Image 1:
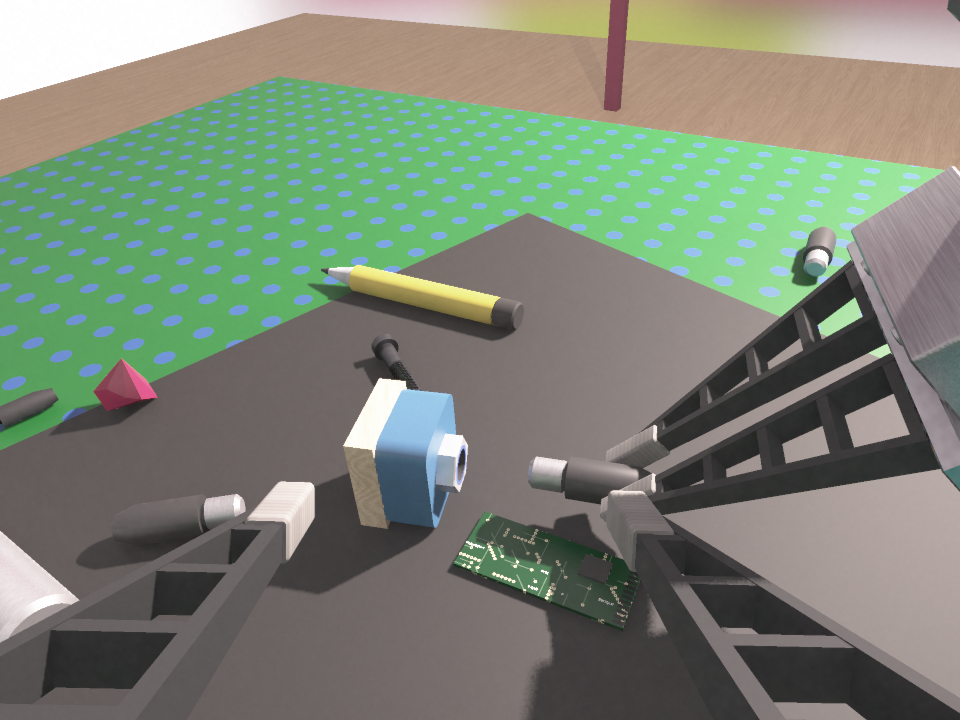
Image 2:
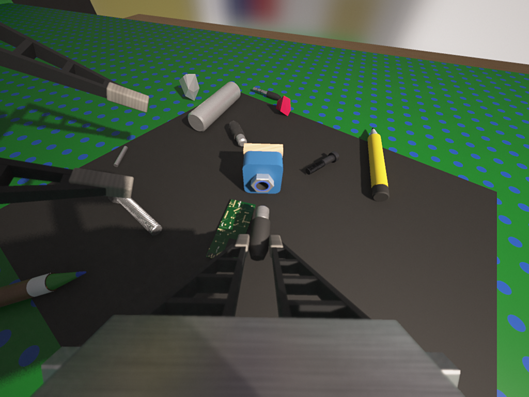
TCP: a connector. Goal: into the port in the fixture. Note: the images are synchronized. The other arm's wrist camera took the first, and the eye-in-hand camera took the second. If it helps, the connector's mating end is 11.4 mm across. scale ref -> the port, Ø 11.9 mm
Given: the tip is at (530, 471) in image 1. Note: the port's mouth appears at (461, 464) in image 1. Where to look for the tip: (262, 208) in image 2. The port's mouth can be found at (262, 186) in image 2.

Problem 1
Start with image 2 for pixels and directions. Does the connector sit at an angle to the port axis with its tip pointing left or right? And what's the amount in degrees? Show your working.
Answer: Tip at (262, 208)
30 mm back along its center line: (259, 239)
If it were straight, that would be at (262, 240)
The difference has a component of 2.8 px left
At about 1.3 px/mm, that's 2.8 / 1.3 = 2.2 mm
Its back end leans asin(2.2 / 30) = 4° that way, so its tip points right
Answer: 4 degrees right

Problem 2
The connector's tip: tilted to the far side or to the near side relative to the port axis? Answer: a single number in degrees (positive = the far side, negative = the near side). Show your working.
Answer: If it were straight, the connector would be seen about 55° from end-on
It's seen about 53° from end-on
Its back end leans 55 - 53 = 2° to the near side, so its tip points to the far side
Answer: 2
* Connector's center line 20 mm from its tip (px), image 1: (585, 480)
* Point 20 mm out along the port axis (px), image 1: (515, 471)
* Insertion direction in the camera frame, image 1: [-0.98, -0.10, 0.20]
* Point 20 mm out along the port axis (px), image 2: (261, 203)
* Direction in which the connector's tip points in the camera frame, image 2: [0.08, -0.77, 0.64]
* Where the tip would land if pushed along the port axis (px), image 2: (263, 186)
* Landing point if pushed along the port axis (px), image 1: (461, 462)
